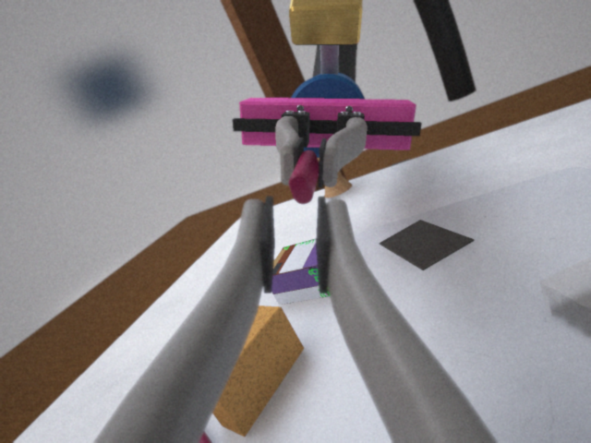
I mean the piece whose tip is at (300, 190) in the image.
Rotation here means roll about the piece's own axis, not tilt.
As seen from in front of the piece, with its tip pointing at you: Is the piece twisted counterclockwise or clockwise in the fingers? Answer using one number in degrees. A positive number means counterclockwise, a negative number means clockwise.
+19
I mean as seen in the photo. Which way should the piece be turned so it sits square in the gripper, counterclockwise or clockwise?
Clockwise
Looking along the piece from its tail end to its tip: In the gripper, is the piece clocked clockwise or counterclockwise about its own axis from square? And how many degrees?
19 degrees clockwise
